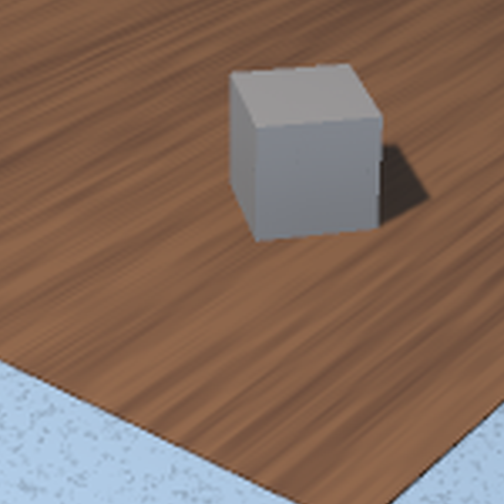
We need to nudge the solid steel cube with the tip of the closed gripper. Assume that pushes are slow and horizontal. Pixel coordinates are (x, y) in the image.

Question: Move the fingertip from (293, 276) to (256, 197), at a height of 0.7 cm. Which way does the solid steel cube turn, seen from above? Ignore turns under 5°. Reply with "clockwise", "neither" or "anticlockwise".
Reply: clockwise
